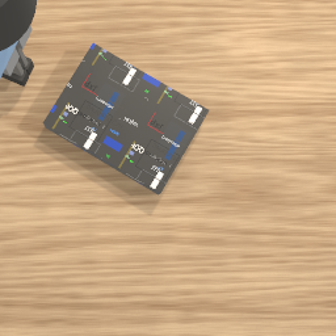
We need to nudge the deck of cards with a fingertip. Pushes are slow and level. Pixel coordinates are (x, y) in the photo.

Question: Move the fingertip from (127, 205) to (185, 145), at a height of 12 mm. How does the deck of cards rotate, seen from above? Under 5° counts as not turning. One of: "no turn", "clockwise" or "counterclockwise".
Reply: counterclockwise
